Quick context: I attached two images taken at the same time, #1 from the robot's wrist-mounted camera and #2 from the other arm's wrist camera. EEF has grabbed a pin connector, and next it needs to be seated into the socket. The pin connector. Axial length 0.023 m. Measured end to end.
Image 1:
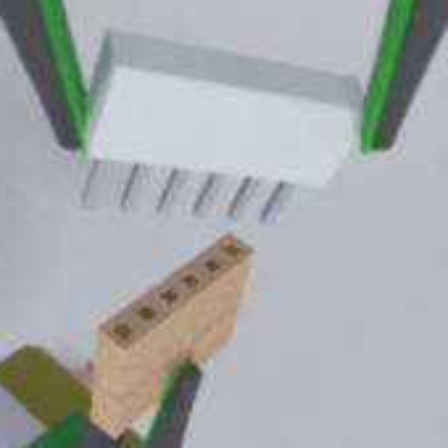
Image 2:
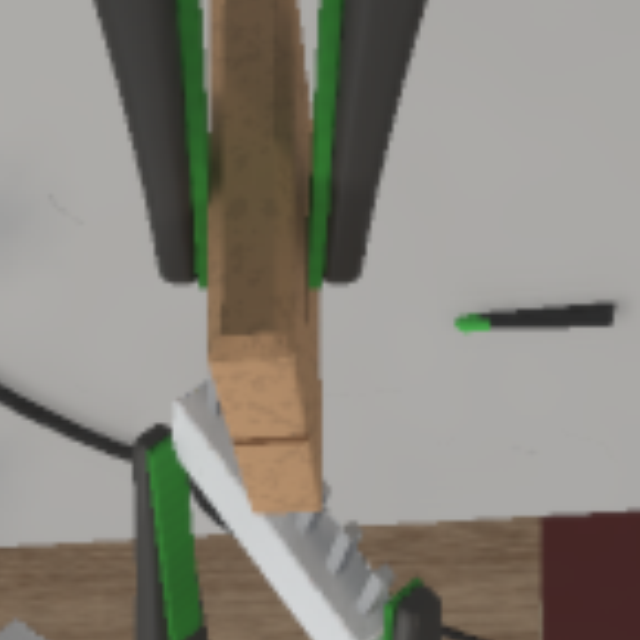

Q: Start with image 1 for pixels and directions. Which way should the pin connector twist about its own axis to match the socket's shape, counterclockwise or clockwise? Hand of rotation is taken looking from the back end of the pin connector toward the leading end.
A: counterclockwise
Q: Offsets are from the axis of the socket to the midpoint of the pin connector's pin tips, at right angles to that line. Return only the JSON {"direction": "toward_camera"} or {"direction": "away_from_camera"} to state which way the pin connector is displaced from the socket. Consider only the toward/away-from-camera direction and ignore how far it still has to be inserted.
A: {"direction": "toward_camera"}
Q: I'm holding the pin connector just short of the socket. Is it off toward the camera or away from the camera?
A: It's off toward the camera.
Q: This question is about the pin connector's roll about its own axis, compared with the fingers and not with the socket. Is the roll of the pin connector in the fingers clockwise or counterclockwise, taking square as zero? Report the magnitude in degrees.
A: 13 degrees counterclockwise
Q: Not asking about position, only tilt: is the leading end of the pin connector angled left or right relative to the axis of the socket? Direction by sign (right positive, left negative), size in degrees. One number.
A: -12
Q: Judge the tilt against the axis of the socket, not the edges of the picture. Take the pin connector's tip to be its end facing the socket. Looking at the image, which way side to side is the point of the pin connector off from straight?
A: Left
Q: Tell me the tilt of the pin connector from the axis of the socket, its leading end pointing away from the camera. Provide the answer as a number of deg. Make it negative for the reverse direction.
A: +4
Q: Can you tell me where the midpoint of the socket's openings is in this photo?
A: [180, 287]
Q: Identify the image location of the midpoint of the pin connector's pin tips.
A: [180, 213]
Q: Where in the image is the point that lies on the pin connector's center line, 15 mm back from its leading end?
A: [221, 128]
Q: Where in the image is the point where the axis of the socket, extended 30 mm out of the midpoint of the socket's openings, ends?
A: [211, 115]
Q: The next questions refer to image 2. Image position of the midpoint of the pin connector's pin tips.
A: [303, 465]
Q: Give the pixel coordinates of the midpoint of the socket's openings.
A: [286, 337]
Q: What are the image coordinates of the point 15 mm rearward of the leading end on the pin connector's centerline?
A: [285, 522]
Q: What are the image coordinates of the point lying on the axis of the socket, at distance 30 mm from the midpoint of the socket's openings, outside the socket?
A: [315, 495]
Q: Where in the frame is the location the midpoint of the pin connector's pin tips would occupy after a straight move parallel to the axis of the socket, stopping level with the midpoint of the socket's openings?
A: [285, 373]
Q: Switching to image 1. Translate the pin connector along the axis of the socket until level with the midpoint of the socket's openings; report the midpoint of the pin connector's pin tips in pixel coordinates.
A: [166, 297]
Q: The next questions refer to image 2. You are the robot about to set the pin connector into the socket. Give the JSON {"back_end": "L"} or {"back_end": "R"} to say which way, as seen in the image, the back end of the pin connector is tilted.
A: {"back_end": "L"}
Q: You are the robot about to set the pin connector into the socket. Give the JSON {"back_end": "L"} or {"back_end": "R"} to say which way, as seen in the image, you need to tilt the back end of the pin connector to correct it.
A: {"back_end": "R"}
